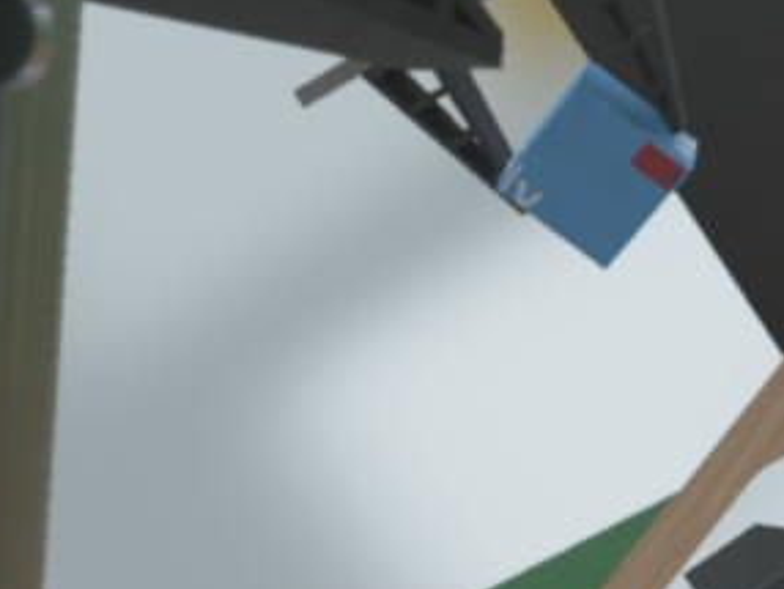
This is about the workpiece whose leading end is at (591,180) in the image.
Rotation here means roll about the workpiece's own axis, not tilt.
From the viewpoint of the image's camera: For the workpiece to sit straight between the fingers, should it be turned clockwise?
yes
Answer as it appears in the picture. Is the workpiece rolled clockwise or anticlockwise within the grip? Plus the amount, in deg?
22.1° anticlockwise
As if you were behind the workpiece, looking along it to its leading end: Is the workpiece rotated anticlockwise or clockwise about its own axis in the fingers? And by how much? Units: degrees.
22.1° clockwise
